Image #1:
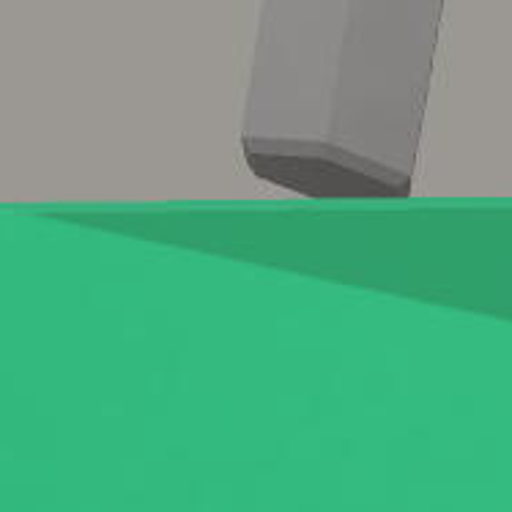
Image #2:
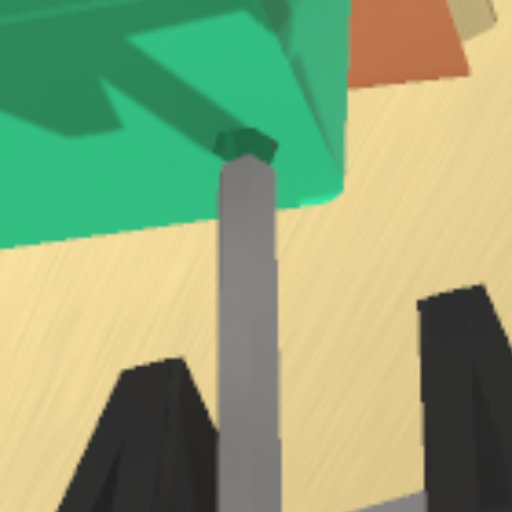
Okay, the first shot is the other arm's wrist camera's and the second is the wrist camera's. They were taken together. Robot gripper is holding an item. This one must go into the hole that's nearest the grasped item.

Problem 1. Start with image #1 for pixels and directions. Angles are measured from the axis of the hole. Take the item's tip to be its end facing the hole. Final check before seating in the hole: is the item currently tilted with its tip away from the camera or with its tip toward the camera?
It is tilted with its tip 9° away from the camera.
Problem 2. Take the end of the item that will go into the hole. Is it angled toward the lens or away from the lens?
Away from the lens
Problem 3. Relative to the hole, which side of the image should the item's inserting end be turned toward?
Right
